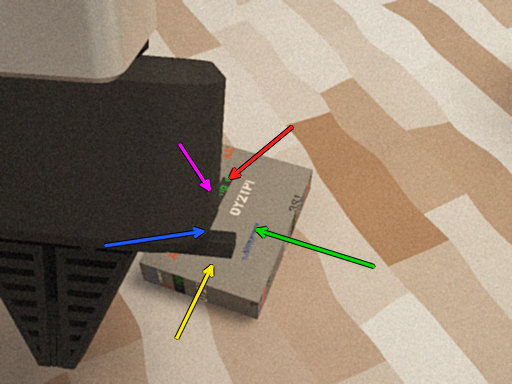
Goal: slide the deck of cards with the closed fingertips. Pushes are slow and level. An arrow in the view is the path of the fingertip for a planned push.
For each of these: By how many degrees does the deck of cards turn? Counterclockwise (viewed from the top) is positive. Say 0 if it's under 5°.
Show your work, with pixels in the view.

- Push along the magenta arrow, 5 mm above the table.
Center of mass: (231, 222)
Path: (180, 144) to (209, 189)
Looking along the push, its line passes 1 mm left of the center of mass.
The fingertip meets that side 40° from head-on, so it slides along it, and the force ends up left of the center of mass.
That turns it clockwise.
Answer: -17
